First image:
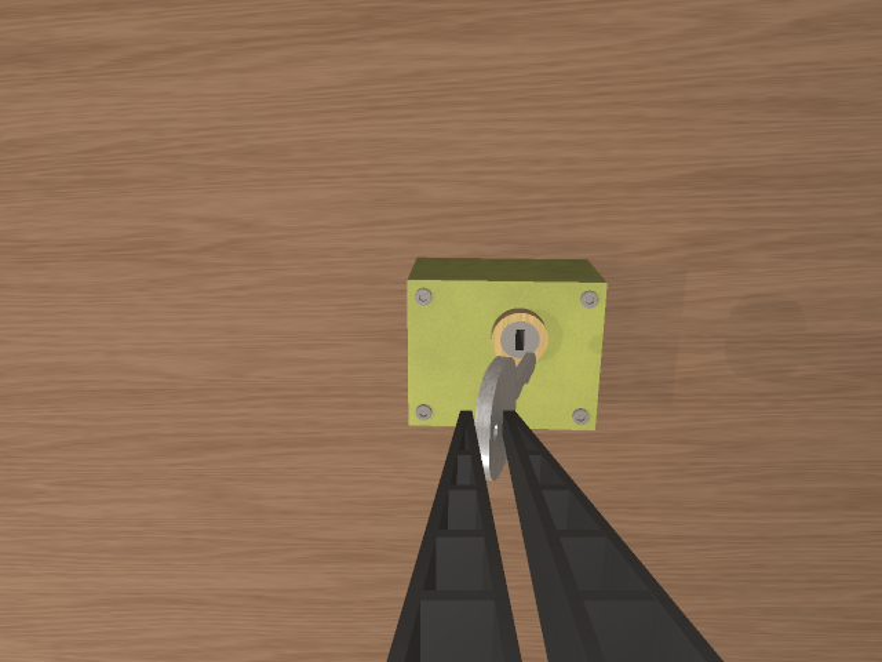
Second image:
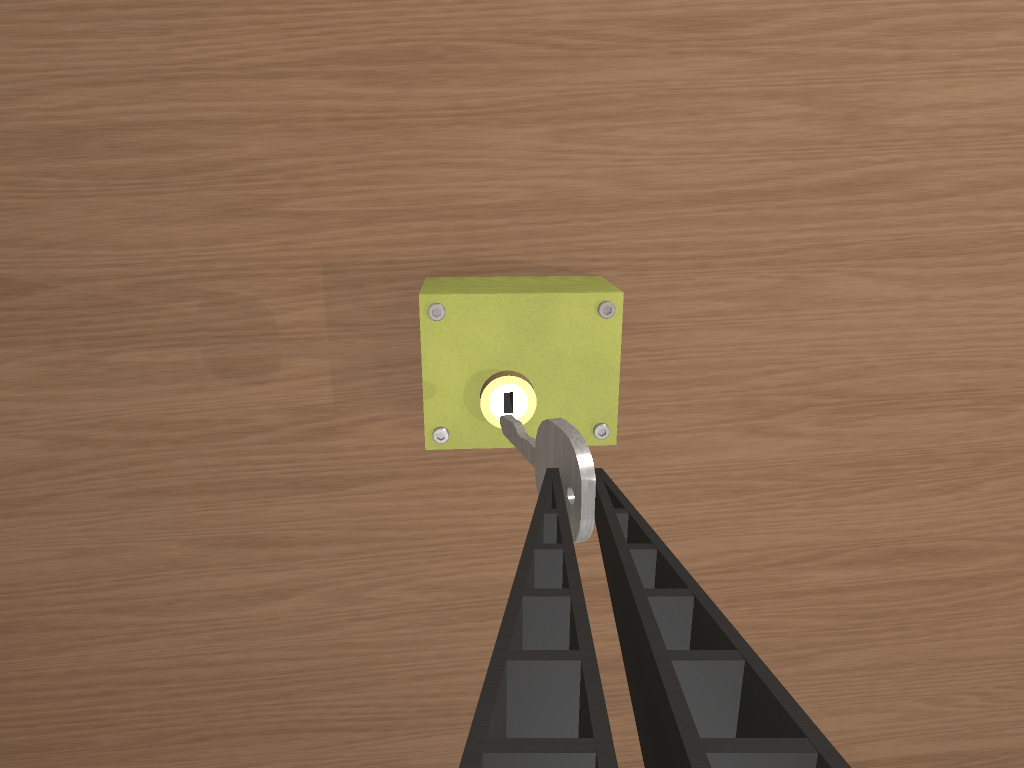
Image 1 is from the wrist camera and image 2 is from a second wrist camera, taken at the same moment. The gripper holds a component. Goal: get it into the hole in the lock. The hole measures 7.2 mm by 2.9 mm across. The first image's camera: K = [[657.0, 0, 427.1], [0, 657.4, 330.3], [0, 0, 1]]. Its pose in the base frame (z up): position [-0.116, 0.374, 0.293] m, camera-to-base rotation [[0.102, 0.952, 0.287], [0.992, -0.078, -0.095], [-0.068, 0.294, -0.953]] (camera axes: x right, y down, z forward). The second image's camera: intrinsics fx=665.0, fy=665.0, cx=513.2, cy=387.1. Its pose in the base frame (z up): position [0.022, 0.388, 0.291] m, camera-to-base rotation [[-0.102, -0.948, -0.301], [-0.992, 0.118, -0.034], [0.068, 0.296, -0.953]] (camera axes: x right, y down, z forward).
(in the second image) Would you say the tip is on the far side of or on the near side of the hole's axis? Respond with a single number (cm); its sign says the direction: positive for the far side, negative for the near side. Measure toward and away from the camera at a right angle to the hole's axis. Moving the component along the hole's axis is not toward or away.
-0.11
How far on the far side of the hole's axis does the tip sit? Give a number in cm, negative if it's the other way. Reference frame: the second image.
-0.11
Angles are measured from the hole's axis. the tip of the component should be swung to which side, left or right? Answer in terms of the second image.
right
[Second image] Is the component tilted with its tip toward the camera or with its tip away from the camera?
It's tilted 2.9° with its tip toward the camera.
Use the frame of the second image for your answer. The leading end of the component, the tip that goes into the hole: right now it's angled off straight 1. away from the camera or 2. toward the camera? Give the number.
2
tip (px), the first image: (531, 360)
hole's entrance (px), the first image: (519, 339)
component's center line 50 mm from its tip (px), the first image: (490, 426)
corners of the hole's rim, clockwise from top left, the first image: (515, 329), (524, 329), (523, 350), (515, 350)
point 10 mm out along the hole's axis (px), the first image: (522, 349)
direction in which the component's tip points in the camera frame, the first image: [0.34, -0.27, 0.90]
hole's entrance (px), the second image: (508, 402)
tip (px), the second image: (503, 419)
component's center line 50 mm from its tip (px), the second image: (573, 489)
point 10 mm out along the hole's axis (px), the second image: (510, 412)
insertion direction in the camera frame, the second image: [-0.07, -0.30, 0.95]
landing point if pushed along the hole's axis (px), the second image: (500, 400)
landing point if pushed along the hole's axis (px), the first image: (527, 342)
